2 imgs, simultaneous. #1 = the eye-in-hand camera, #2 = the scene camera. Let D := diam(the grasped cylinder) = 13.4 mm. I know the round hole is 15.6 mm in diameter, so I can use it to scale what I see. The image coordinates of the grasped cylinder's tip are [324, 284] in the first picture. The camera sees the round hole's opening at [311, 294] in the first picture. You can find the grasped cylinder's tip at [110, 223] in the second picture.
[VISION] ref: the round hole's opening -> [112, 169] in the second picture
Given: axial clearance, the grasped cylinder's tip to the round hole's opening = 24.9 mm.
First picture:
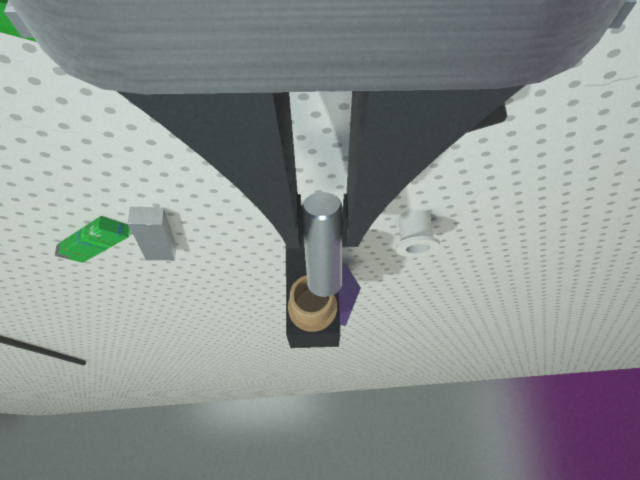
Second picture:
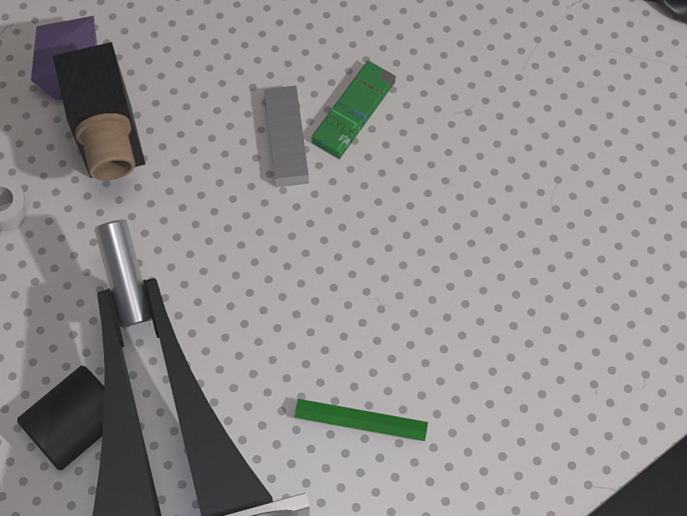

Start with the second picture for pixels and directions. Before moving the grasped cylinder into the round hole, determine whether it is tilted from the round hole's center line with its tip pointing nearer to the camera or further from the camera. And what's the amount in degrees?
20° nearer
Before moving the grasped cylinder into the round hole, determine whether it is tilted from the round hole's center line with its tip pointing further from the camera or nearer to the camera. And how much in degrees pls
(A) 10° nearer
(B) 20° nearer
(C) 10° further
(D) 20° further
B
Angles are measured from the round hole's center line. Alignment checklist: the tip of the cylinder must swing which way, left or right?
right
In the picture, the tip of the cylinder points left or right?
left
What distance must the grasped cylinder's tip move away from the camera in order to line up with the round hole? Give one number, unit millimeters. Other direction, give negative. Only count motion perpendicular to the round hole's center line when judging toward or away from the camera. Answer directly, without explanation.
3.2
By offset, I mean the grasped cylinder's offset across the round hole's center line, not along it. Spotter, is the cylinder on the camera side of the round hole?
Yes
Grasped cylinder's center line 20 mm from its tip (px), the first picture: [323, 249]
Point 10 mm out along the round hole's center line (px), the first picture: [310, 287]
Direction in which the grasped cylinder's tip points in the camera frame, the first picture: [0.03, 0.69, 0.72]
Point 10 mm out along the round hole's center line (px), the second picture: [117, 190]
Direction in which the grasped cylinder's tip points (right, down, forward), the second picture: [-0.26, -0.97, 0.01]
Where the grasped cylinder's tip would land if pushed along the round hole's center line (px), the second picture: [97, 169]
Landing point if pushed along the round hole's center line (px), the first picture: [324, 302]
